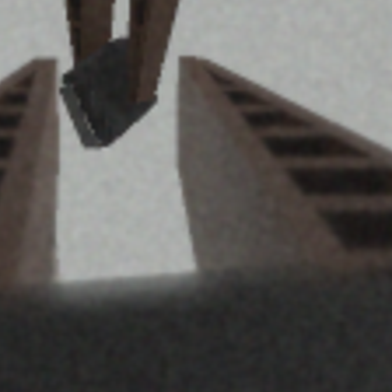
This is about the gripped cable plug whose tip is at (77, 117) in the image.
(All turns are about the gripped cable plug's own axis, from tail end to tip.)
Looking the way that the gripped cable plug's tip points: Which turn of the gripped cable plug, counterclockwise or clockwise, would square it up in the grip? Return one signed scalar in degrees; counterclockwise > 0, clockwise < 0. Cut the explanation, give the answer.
20
